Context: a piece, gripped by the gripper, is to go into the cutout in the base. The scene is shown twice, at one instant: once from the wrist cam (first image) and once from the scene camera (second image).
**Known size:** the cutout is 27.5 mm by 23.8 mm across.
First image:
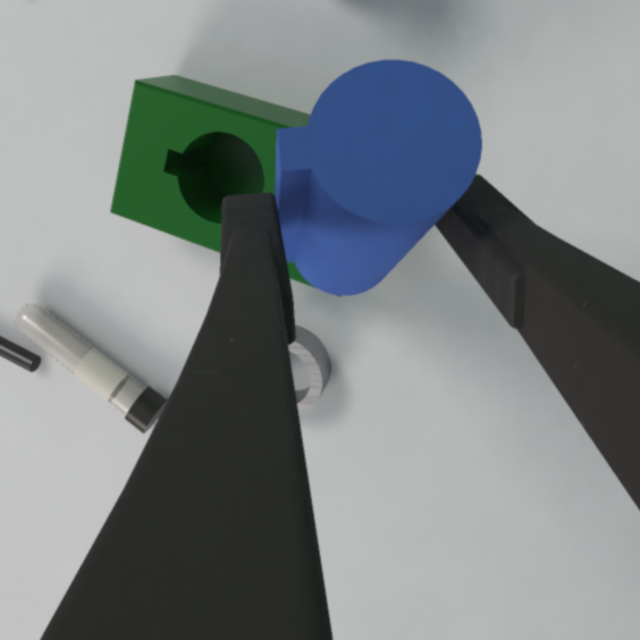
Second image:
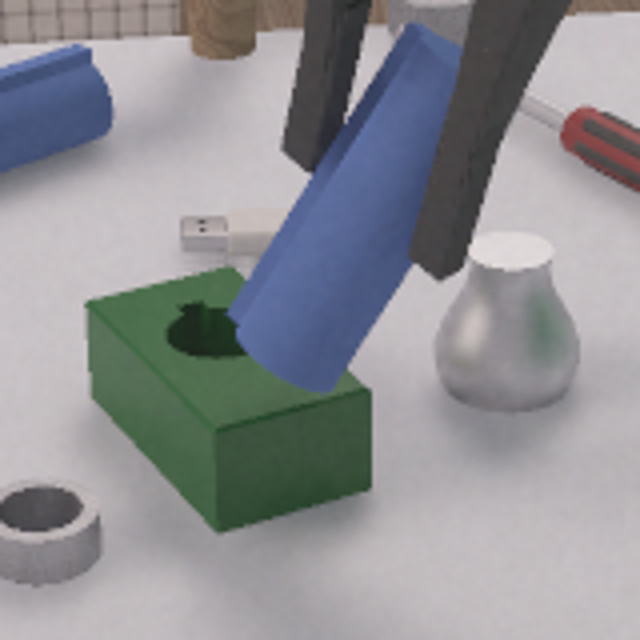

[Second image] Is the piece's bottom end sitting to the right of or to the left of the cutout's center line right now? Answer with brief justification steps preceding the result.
Tip at (285, 358), cutout at (218, 332)
Gap along the axis ≈ 11.8 mm
Pushed straight in, it lands at (286, 407)
Its miss has a component of 65.2 px right
Scale that way ≈ 4.67 px/mm
Offset = 65.2 / 4.67 = 14.0 mm
Answer: right
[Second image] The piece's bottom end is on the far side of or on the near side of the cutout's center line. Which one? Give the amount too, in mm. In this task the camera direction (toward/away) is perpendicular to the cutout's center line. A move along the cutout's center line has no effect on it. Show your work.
The second image: tip at (285, 358), cutout at (218, 332)
The first image: tip at (343, 244), cutout at (219, 178)
Let g be the gap along the axis, d the offset away from the second image's camera, and s the offset to the right in the second image
s ≈ 14.0 mm
In the second image it looks -5.7 mm out along the axis: 0.88 g + 0.47 d - 0.01 s = -5.7
In the first image it looks 25.4 mm across the axis (down is positive): -0.92 d - 0.39 s = 25.4
Solving: g = 11.6 mm, d = -33.5 mm
Answer: near side, 33.5 mm
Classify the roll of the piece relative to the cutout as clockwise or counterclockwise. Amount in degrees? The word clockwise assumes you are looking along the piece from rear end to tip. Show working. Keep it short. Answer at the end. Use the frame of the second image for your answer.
Across its tip, its midline runs from (240, 318) to (331, 398)
Matched to the cutout, that would run from (258, 321) to (313, 396)
So it's rolled about 24° counterclockwise
Answer: counterclockwise, 24 degrees
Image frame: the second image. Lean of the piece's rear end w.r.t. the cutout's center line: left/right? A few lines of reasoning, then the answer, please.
Tip at (285, 358)
50 mm back along its center line: (412, 159)
If it were straight, that would be at (281, 135)
The difference has a component of 131.5 px right
At about 5.04 px/mm, that's 131.5 / 5.04 = 26.1 mm
Its rear end leans asin(26.1 / 50) = 31° that way, so its tip points left
Answer: right
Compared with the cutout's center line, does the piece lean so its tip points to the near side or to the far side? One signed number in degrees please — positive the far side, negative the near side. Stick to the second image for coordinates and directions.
-5
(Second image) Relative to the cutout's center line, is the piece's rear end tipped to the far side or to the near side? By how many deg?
far side, 5 degrees
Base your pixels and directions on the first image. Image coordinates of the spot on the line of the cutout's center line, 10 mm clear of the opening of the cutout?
(204, 185)
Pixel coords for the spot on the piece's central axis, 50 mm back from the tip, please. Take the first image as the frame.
(371, 184)
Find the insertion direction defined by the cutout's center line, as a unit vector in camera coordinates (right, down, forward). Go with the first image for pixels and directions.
[0.40, -0.23, 0.89]
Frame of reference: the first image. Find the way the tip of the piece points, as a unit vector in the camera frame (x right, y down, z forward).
[0.09, 0.21, 0.97]
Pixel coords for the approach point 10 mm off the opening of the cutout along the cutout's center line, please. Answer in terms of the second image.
(217, 292)
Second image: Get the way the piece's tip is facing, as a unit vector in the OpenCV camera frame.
[-0.52, 0.79, 0.33]
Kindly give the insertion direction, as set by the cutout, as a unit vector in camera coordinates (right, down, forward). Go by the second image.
[0.00, 0.87, 0.50]
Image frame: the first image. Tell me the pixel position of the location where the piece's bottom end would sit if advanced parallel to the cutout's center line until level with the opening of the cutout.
(354, 232)
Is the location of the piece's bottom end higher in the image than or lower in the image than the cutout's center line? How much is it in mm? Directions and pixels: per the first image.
lower, 10.5 mm
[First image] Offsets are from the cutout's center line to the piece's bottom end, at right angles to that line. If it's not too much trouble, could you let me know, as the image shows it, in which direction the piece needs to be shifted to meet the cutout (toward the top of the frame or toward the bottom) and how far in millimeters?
Toward the top of the frame, 10.5 mm
